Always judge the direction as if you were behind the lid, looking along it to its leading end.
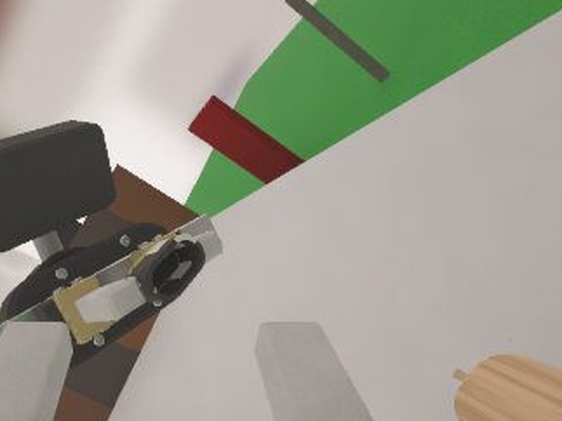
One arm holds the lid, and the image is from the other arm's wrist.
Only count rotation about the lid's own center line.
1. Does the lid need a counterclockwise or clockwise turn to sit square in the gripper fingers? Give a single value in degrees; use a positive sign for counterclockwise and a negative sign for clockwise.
18
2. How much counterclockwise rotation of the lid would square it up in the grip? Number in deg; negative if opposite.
18
